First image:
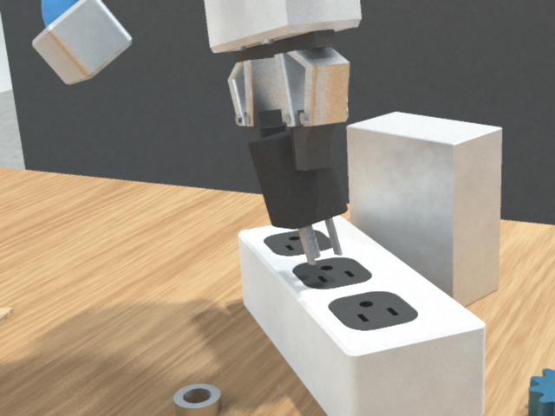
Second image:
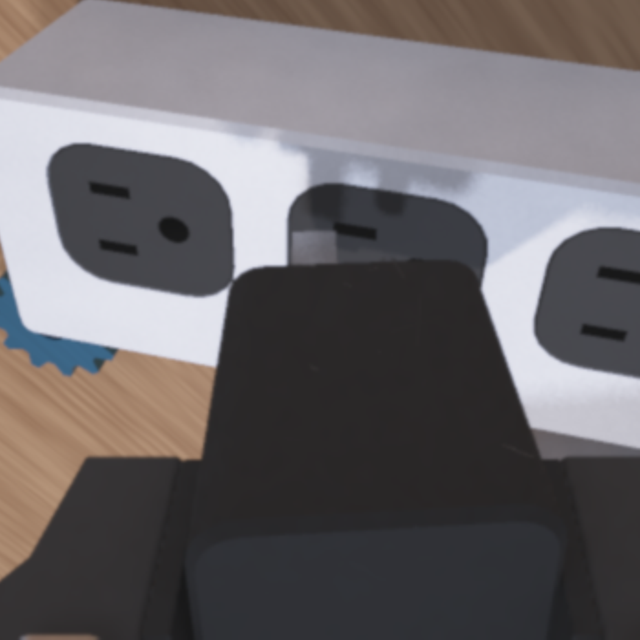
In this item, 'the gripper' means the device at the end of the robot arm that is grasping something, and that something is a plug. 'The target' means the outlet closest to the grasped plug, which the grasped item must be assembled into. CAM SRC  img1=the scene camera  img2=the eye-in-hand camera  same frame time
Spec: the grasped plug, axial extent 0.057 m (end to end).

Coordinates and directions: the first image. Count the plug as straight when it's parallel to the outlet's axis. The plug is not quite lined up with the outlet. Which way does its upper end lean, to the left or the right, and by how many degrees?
To the left, 13°
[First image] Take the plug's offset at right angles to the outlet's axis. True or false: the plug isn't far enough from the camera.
True
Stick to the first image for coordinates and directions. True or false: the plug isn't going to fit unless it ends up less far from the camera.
False
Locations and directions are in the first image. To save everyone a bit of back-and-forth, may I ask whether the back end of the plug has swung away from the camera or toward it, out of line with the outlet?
Away
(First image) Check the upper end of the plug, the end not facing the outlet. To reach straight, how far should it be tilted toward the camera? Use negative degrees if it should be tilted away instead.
10°
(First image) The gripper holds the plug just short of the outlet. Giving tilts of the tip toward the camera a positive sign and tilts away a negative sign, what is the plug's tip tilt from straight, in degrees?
+10°
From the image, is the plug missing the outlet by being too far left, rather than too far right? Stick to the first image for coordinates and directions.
Yes
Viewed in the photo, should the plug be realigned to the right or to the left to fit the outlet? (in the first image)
Right
